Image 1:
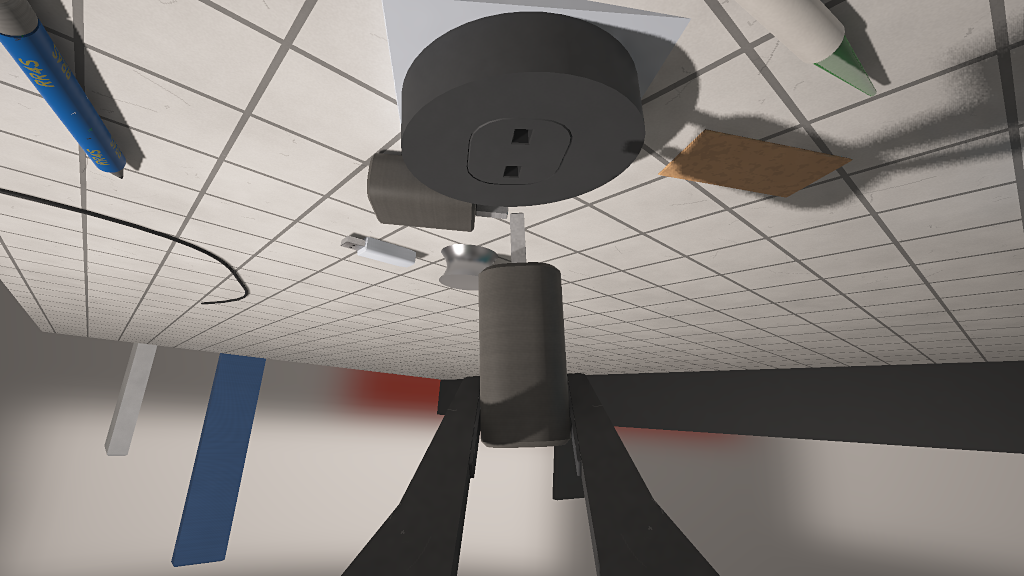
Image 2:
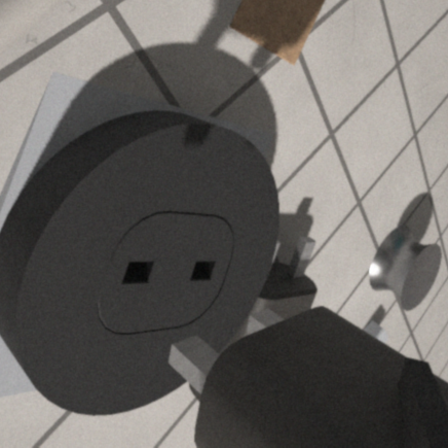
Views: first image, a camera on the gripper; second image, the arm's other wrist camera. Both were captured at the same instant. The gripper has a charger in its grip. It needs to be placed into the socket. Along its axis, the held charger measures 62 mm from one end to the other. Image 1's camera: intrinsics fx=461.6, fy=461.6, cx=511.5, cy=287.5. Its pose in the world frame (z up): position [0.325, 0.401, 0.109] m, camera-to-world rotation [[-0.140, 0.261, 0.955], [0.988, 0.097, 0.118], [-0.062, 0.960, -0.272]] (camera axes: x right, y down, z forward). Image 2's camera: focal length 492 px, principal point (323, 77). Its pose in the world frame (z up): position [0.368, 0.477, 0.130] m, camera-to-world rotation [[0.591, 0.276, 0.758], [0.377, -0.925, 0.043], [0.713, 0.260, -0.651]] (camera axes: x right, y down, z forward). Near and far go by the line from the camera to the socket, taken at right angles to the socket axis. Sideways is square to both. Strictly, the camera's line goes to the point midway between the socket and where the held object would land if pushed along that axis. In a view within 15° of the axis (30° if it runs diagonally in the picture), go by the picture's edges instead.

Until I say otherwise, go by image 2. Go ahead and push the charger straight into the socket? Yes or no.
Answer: No. Turn the charger 11 deg clockwise, as seen from its back end. Move the charger 4 mm toward the top of the picture and 4 mm further from the camera. Then guide it straight in.
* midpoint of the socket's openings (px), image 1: (517, 155)
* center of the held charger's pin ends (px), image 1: (518, 230)
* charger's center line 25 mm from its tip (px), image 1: (521, 309)
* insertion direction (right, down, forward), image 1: [-0.05, -0.97, 0.26]
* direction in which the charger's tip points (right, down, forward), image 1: [-0.03, -0.97, 0.25]
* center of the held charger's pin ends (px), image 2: (221, 331)
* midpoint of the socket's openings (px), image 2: (173, 271)
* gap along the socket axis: 29 mm
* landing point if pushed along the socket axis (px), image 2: (154, 279)
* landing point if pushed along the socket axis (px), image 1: (513, 146)
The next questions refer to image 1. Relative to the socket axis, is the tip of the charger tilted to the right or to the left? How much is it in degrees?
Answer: 1 deg right
